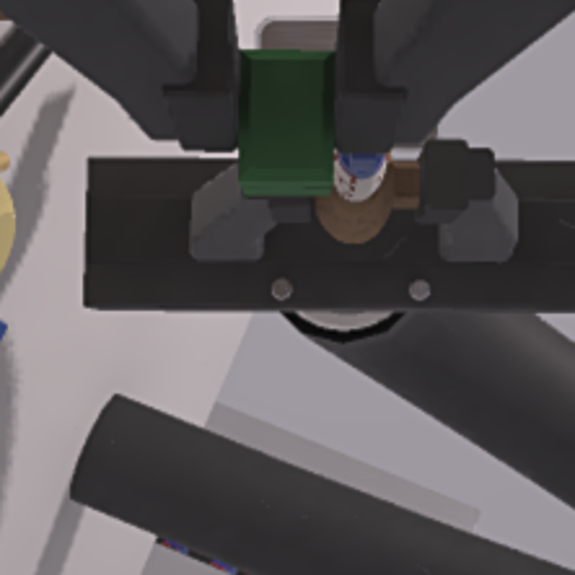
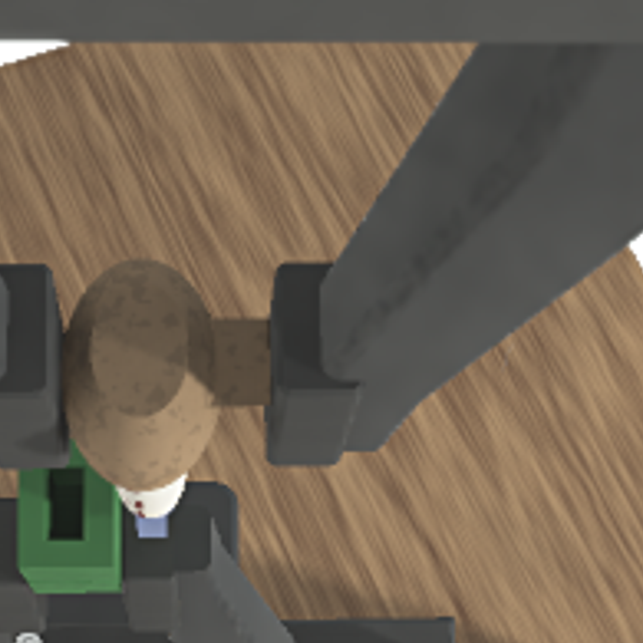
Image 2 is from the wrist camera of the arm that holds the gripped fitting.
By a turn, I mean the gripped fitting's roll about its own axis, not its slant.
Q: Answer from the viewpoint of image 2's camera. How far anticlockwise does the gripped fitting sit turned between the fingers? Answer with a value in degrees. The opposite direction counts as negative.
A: 0
